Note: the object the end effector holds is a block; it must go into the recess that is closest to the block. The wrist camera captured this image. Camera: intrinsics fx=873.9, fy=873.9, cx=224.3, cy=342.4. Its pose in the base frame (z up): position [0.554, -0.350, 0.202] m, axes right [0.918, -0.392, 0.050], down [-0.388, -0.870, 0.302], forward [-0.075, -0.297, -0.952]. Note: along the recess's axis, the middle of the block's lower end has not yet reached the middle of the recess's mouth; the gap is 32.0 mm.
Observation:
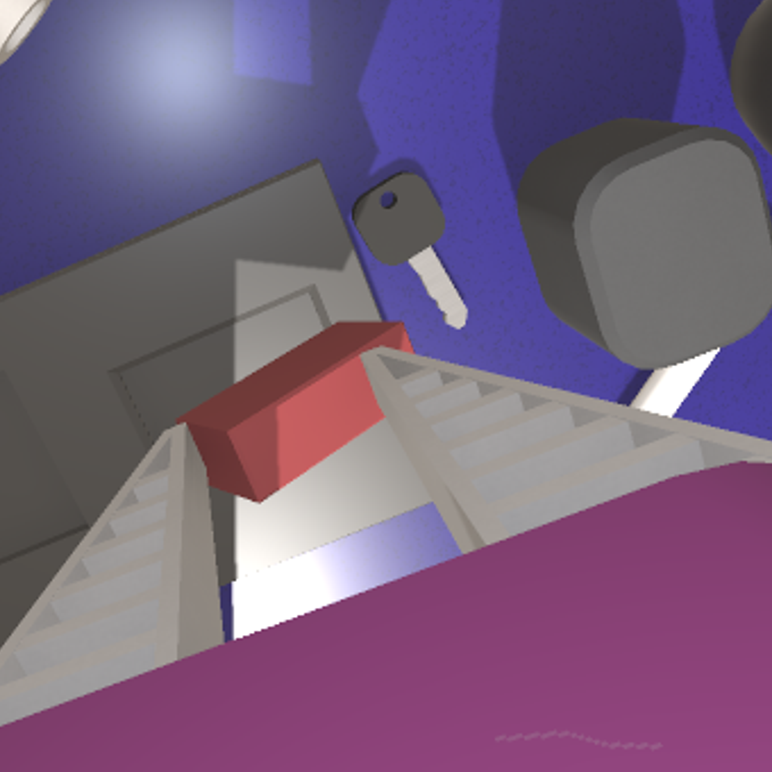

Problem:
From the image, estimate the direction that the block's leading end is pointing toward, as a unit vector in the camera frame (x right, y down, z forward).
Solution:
[-0.48, -0.02, 0.88]

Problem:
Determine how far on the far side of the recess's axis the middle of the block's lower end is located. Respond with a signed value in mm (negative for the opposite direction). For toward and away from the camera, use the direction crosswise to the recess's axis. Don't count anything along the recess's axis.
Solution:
-4.6

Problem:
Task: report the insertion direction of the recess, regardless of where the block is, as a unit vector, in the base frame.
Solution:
[0.00, 0.00, -1.00]

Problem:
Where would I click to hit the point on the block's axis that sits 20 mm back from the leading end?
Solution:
[330, 407]

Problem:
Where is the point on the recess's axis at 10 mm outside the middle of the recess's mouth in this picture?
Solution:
[233, 389]

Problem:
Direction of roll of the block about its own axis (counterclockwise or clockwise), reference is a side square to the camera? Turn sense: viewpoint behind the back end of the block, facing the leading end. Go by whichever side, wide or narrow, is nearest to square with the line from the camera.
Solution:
counterclockwise

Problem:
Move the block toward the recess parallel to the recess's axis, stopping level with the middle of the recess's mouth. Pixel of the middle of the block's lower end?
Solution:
[258, 349]

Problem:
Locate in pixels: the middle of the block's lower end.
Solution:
[272, 399]

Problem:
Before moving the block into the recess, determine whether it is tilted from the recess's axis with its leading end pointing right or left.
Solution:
left

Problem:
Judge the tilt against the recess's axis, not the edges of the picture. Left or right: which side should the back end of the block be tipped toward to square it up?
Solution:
Left

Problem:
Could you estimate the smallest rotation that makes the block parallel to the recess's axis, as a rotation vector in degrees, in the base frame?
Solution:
[3, -30, 0]

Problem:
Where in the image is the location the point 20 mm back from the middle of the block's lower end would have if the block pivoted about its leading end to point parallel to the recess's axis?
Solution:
[283, 439]

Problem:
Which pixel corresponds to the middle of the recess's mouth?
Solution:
[230, 374]

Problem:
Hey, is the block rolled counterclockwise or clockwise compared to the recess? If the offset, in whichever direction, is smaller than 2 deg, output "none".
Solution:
none

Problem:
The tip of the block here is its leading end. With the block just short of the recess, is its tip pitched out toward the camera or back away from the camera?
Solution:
Back away from the camera

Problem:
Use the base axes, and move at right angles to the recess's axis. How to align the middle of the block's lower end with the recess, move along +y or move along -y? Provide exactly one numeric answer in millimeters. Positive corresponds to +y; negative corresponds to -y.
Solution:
-3.1

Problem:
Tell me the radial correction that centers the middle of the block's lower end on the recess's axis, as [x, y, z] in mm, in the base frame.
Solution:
[-8.4, -3.1, 0.0]

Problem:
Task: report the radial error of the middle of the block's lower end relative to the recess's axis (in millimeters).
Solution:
9.0 mm
